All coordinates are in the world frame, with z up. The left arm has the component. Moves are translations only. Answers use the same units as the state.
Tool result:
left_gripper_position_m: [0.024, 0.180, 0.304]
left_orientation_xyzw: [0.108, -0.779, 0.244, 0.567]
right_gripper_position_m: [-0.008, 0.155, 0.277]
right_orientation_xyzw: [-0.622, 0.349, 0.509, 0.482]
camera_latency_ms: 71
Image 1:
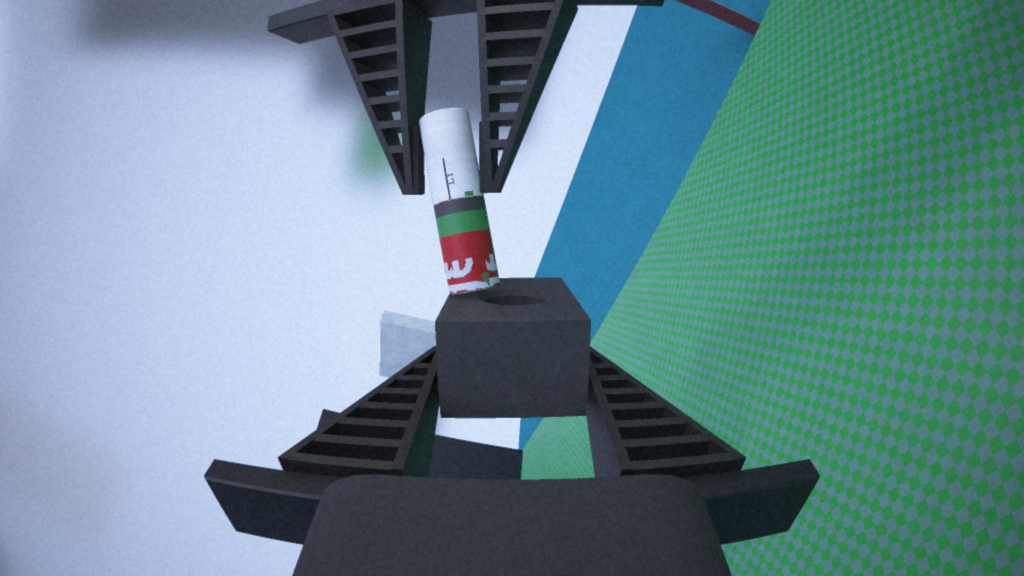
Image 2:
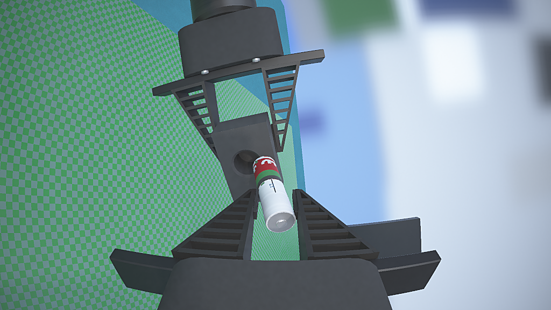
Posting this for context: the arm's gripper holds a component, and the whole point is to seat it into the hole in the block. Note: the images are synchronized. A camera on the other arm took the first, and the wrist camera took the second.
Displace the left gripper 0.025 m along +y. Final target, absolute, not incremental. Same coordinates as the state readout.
[0.024, 0.205, 0.304]
